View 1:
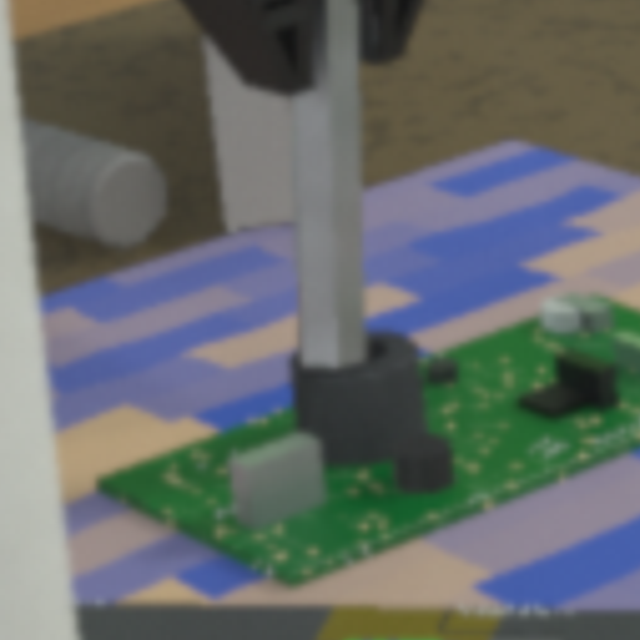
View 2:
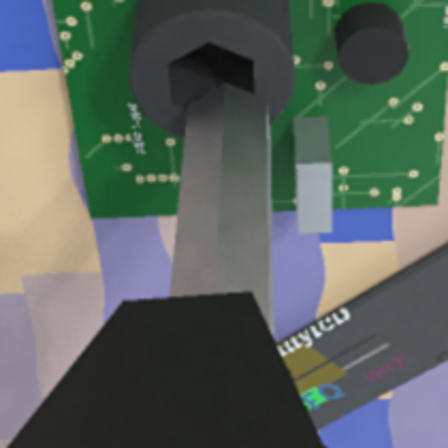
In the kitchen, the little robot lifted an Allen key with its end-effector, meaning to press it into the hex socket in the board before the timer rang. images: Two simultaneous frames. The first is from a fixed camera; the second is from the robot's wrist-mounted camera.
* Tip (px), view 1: (332, 361)
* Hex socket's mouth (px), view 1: (353, 352)
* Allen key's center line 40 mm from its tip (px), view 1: (323, 57)
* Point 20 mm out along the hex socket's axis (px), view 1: (337, 207)
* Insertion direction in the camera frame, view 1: [0.11, 0.96, 0.24]
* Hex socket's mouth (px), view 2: (211, 81)
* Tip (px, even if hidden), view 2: (229, 118)
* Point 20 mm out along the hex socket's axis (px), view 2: (209, 216)
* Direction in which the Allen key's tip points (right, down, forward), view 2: [0.03, -0.52, 0.85]
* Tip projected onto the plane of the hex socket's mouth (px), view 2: (229, 114)
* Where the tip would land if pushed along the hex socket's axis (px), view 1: (333, 365)

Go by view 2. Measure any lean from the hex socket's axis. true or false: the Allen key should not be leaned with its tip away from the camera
true

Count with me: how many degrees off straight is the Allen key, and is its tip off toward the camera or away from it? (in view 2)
6 degrees, away from the camera.

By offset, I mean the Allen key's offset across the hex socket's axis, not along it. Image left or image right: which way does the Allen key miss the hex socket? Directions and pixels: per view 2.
Image right

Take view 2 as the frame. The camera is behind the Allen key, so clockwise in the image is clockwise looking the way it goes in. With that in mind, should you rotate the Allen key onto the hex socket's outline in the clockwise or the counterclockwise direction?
Rotate it in the clockwise direction.

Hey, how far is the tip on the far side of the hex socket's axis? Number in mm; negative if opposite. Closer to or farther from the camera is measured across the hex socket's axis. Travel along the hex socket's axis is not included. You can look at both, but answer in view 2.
4

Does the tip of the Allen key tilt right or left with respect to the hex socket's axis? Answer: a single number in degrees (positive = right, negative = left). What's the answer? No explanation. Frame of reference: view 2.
1

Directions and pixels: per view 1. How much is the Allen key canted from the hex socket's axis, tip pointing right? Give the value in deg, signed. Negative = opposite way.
-5

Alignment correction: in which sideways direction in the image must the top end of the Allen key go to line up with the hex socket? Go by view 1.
Left

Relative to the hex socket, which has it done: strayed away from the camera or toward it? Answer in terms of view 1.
toward

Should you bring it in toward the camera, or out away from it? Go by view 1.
Out away from it
